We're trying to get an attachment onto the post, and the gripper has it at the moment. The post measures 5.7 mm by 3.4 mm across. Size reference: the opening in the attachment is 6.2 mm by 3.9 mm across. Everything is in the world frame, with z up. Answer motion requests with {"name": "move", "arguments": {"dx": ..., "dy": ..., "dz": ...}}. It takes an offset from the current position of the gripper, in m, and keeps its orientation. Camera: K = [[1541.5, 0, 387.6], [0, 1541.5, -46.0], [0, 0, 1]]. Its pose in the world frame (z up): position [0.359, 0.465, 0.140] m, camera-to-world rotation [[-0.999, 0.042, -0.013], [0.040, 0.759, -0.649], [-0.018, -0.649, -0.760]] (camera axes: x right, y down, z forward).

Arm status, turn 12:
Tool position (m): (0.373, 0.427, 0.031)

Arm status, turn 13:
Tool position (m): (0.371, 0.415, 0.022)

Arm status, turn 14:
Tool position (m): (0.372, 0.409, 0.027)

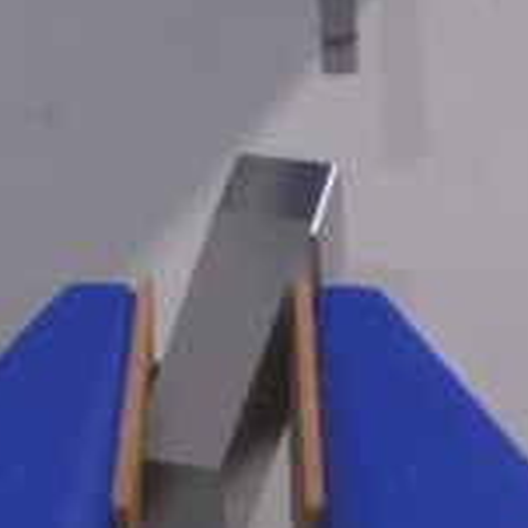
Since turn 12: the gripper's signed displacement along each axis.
(-0.001, -0.018, -0.004)
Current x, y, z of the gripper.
(0.372, 0.409, 0.027)
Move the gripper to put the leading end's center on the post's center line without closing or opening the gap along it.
{"name": "move", "arguments": {"dx": -0.004, "dy": 0.000, "dz": 0.003}}
